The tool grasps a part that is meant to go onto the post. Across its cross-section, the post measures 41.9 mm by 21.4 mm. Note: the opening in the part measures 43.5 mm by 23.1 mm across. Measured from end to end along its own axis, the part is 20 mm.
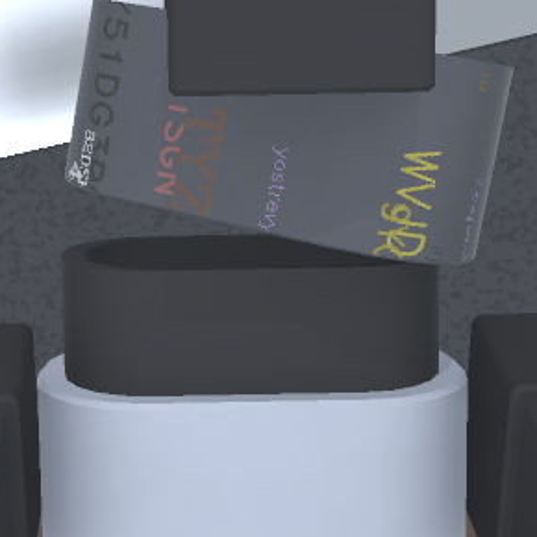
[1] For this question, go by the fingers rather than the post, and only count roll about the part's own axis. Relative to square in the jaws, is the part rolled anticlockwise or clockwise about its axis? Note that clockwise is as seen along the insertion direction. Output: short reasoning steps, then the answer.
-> Across its leading end, its midline runs from (78, 174) to (472, 261)
Square in the fingers, that would run from (57, 180) to (467, 249)
So it's rolled about 22° clockwise
So: clockwise
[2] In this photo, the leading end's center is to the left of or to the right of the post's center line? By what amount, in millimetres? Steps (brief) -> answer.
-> Leading end at (263, 215), post at (248, 250)
Gap along the axis ≈ 4.3 mm
Pushed straight on, it lands at (263, 253)
Its miss has a component of 15.2 px to the right
Scale that way ≈ 9.01 px/mm
Offset = 15.2 / 9.01 = 1.7 mm
So: right, 1.7 mm
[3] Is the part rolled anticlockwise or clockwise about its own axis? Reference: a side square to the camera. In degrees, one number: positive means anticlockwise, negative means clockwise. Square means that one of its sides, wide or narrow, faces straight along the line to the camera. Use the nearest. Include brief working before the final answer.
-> Across its leading end, its midline runs from (78, 174) to (472, 261)
Square to the camera, that would run from (60, 178) to (472, 253)
So it's rolled about 16° clockwise
So: -16
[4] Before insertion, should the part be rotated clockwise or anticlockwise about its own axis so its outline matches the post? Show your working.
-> Across its leading end, its midline runs from (78, 174) to (472, 261)
Matched to the post, that would run from (57, 180) to (467, 249)
So it's rolled about 22° clockwise
So: anticlockwise
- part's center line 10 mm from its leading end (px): (279, 125)
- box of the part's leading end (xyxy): [66, 173, 473, 265]
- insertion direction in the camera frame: [0.02, 0.99, 0.13]
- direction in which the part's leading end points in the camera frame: [-0.17, 0.98, 0.12]
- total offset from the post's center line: 2.5 mm
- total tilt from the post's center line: 11°
